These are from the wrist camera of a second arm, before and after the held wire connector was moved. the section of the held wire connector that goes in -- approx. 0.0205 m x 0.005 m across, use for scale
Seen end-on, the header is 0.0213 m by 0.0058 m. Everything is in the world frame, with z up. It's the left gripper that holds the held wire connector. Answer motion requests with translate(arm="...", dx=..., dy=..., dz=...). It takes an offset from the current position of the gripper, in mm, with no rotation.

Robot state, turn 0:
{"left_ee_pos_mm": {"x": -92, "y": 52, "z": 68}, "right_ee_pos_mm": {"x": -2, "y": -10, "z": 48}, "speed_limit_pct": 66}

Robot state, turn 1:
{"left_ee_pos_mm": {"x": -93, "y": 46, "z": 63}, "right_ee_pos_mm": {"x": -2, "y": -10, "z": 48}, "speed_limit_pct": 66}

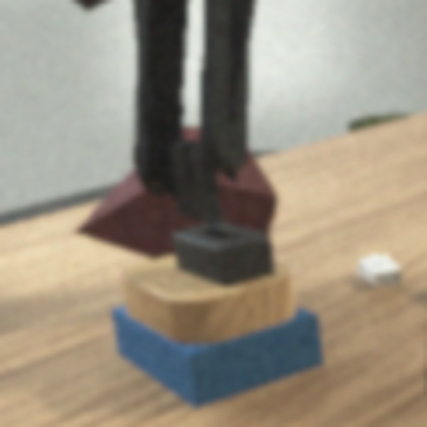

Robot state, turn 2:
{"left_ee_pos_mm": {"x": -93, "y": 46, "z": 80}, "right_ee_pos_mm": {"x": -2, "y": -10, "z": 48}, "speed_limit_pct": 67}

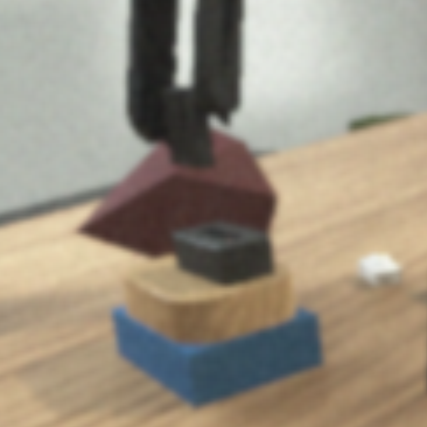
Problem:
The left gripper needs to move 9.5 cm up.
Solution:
translate(arm="left", dx=0, dy=0, dz=95)
